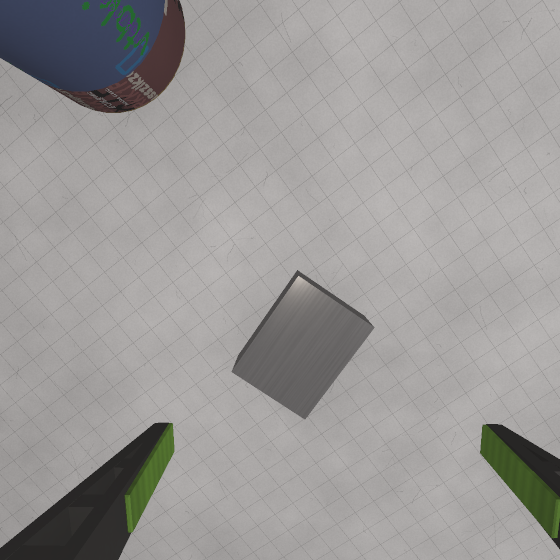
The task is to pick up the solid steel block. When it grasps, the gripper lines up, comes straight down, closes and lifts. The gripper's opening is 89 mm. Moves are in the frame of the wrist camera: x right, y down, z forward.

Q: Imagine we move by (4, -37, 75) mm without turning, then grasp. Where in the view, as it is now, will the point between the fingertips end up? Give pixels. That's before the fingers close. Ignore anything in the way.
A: (312, 296)

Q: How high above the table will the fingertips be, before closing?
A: 9 mm

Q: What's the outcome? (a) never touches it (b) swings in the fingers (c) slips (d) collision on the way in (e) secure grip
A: c
